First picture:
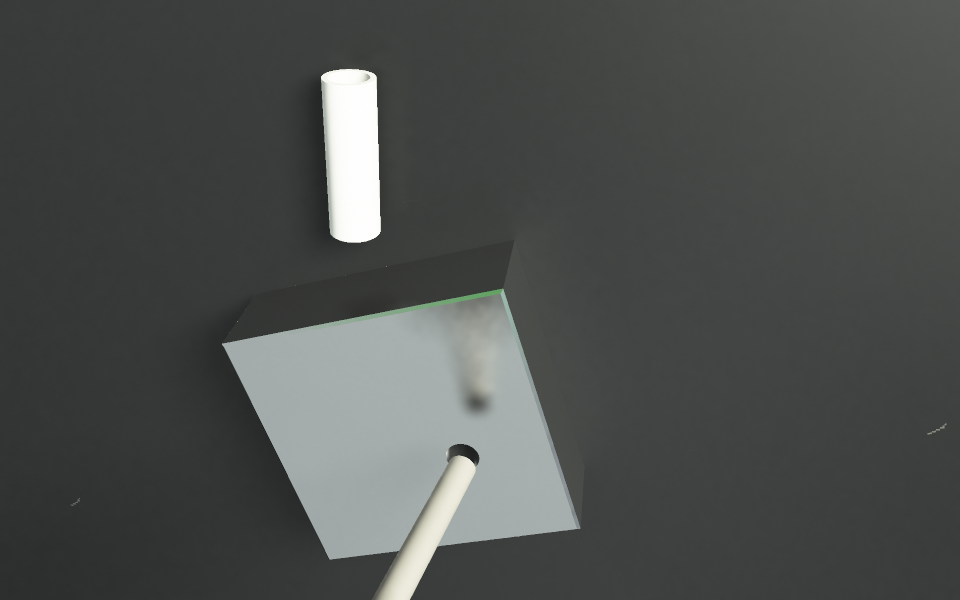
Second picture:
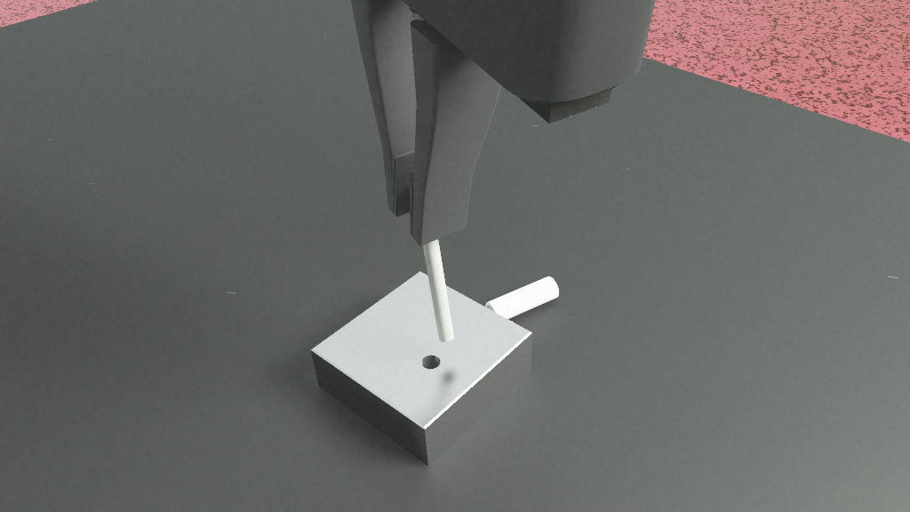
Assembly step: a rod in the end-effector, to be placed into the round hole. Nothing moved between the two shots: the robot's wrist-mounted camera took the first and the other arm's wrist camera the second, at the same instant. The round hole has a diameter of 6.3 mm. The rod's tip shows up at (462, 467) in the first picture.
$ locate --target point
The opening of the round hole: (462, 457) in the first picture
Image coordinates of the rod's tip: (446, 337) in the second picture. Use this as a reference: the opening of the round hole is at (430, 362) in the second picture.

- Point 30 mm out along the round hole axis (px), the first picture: (433, 579)
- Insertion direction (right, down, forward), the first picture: [0.14, -0.50, 0.86]
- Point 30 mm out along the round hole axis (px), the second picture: (424, 293)
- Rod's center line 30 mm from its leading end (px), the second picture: (432, 257)
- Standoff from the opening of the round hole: 0.0093 m
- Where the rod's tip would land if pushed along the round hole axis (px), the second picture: (447, 357)
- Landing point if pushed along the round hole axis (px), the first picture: (470, 433)
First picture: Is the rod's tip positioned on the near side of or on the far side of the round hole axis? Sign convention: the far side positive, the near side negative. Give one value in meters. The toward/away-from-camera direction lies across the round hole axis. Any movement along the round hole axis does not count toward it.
-0.0058
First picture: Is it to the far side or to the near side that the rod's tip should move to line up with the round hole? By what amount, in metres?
Far side, 0.0058 m
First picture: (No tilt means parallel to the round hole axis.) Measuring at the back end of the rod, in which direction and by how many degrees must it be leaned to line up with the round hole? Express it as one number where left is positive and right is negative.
-11°
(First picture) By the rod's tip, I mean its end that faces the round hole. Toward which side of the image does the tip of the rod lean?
Right
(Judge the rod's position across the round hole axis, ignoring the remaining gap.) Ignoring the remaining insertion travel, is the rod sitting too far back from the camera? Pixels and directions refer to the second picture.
Yes.
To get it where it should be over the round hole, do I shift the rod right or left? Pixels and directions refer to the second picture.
left
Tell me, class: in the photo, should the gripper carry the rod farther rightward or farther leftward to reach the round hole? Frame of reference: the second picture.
It should carry it farther leftward.
